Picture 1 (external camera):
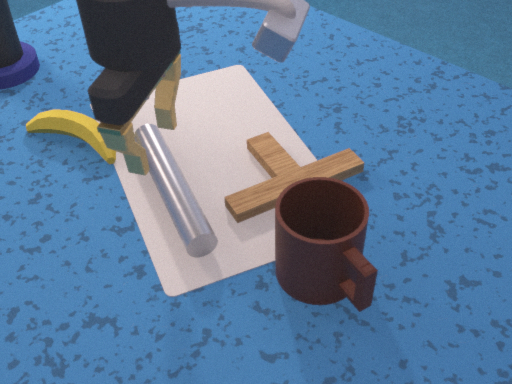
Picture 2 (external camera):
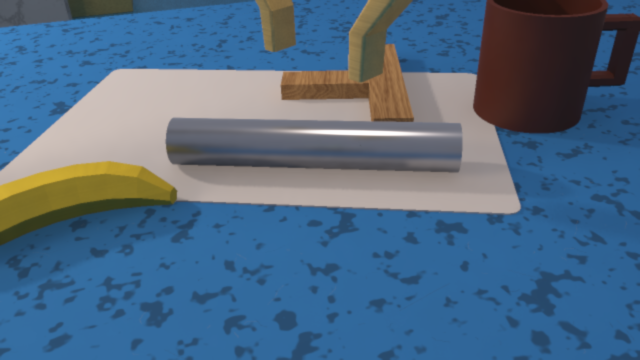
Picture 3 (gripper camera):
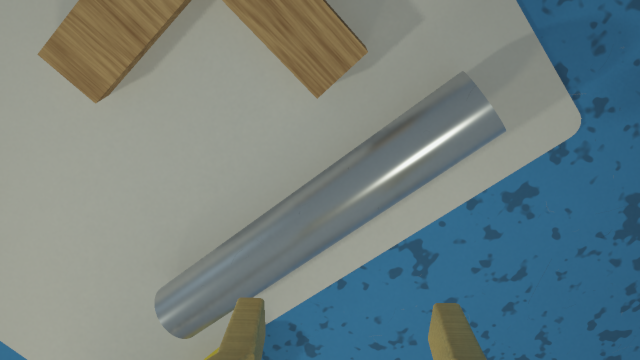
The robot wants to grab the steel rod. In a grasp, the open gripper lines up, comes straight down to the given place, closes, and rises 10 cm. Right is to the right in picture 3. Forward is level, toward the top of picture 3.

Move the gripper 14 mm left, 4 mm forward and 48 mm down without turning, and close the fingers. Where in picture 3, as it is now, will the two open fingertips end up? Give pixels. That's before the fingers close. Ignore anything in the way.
(245, 232) and (376, 235)

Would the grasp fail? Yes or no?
Yes

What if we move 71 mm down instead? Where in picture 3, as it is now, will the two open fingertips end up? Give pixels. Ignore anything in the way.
(283, 214) and (400, 217)

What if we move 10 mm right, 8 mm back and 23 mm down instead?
(298, 292) and (441, 296)

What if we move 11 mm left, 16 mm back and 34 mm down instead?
(252, 290) and (385, 294)

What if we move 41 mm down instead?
(276, 250) and (411, 253)

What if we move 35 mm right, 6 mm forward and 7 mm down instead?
(365, 293) and (527, 298)

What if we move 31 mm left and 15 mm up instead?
(161, 351) and (342, 356)

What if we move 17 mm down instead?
(270, 285) and (421, 289)
